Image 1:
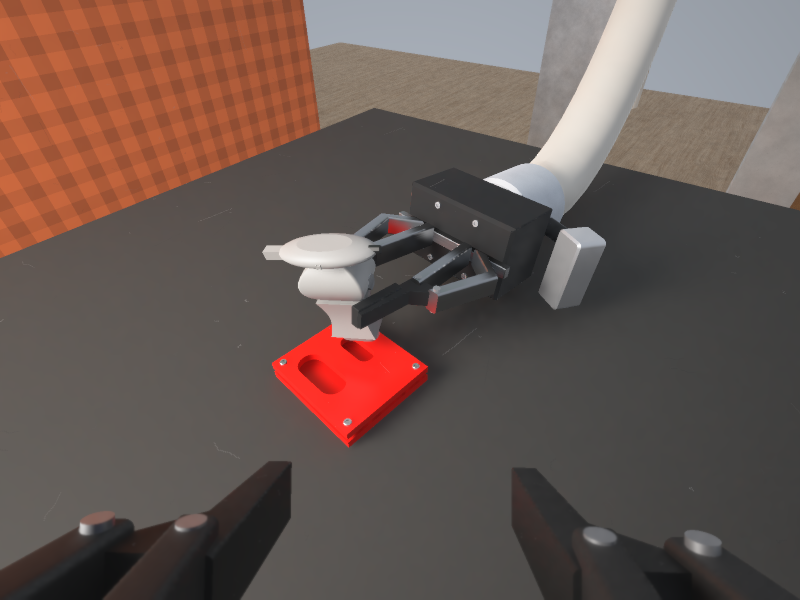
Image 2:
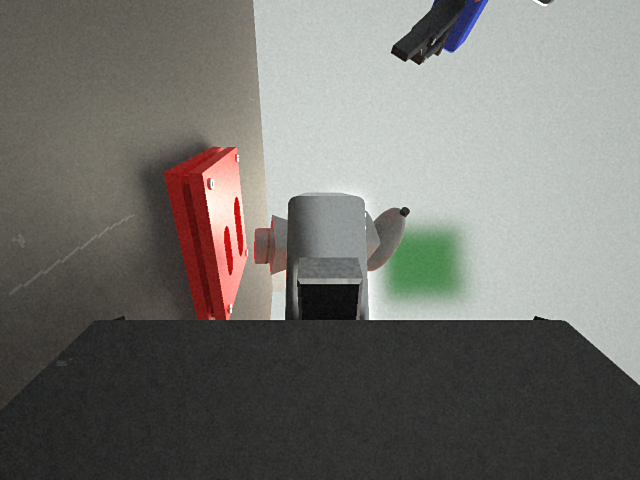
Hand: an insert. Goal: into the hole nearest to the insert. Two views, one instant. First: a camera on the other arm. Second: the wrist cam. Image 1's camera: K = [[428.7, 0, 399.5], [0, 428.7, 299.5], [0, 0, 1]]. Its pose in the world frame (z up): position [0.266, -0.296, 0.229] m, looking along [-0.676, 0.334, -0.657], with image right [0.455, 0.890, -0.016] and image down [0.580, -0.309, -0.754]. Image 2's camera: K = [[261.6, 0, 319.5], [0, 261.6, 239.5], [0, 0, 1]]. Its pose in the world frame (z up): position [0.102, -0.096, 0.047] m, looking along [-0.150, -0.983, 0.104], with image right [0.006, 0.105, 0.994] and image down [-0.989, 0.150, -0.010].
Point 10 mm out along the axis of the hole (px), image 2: (248, 251)
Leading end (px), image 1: (361, 334)
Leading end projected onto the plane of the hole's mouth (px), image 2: (227, 247)
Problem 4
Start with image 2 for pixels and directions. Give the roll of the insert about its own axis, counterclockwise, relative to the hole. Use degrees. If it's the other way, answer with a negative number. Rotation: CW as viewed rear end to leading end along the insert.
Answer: 31
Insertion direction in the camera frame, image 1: [0.02, 0.75, 0.66]
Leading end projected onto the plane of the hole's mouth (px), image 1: (362, 349)
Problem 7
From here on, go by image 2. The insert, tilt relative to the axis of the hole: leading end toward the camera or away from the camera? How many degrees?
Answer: 11 deg toward
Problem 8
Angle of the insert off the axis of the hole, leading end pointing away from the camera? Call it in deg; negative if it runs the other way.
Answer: -11
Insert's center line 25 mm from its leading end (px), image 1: (350, 309)
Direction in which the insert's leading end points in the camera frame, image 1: [0.19, 0.69, 0.70]
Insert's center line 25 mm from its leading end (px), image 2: (302, 245)
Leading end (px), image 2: (254, 247)
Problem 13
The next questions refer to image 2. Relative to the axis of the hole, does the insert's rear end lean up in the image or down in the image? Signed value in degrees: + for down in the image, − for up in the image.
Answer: -1
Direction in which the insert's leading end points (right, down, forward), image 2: [-0.96, 0.03, -0.29]
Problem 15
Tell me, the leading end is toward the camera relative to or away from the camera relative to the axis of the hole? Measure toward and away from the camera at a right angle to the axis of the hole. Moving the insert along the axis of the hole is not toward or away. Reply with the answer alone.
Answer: Toward
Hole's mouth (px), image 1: (357, 348)
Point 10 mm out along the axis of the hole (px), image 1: (355, 338)
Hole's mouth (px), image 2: (228, 251)
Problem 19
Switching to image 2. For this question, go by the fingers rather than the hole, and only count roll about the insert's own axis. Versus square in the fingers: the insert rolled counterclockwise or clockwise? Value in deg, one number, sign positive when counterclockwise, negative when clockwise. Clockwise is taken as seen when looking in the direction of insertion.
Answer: 31
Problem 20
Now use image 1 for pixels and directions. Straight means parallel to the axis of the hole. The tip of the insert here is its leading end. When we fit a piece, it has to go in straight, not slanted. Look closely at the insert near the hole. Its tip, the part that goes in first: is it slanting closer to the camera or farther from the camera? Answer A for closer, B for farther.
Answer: B
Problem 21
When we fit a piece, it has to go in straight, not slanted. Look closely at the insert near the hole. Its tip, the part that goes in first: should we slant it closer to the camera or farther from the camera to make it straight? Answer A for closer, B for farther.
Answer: A
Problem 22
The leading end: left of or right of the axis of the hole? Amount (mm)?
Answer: 3.6 mm right
